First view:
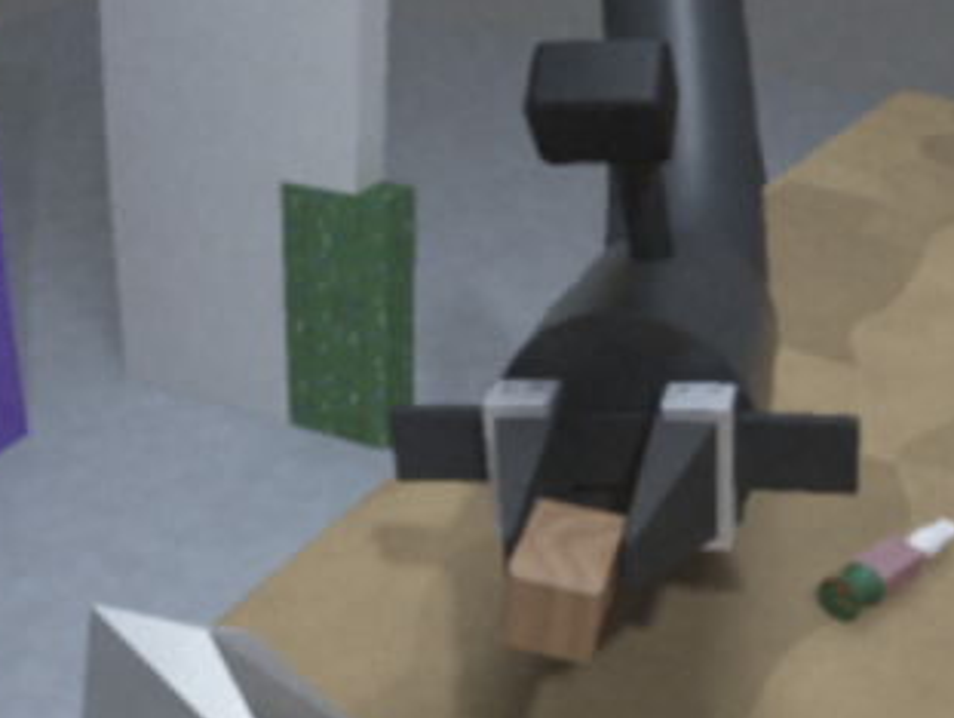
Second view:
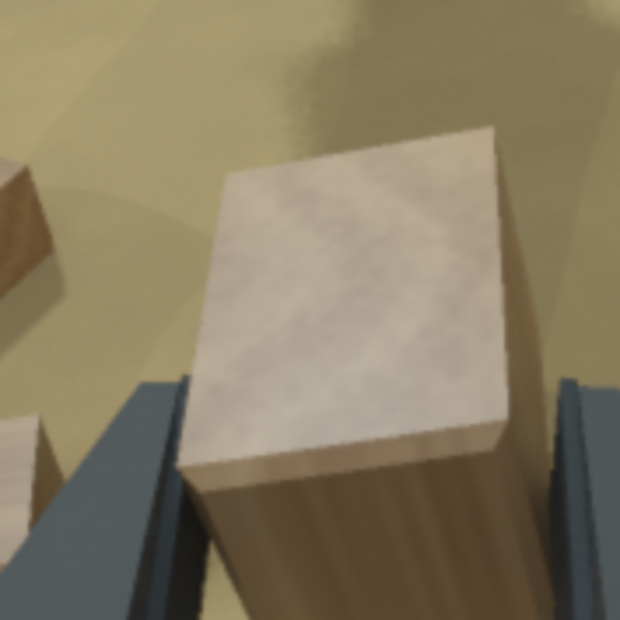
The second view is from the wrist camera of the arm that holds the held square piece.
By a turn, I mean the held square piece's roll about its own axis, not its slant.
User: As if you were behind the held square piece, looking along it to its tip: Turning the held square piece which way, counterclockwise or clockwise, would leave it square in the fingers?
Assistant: Clockwise

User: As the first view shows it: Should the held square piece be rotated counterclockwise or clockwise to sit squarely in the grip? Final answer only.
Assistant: Counterclockwise

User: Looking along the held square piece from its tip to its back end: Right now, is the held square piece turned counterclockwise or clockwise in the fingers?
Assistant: Clockwise
